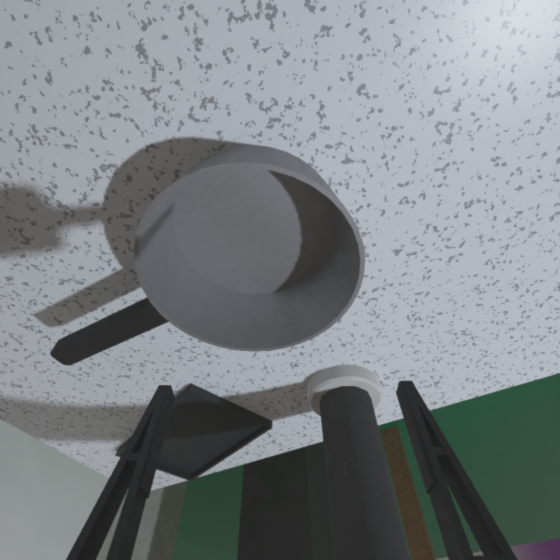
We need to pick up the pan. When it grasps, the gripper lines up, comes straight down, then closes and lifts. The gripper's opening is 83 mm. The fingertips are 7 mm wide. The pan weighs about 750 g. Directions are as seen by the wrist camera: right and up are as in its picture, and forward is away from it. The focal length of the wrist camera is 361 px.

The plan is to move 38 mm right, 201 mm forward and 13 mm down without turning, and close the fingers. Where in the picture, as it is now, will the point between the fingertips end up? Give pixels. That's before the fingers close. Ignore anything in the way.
(323, 337)

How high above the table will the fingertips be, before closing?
46 mm

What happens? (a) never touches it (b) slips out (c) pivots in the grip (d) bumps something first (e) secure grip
a

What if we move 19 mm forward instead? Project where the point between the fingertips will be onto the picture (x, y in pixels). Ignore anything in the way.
(284, 375)

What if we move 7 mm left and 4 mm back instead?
(266, 392)

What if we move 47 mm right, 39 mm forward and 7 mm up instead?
(381, 349)

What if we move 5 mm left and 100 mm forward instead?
(274, 342)
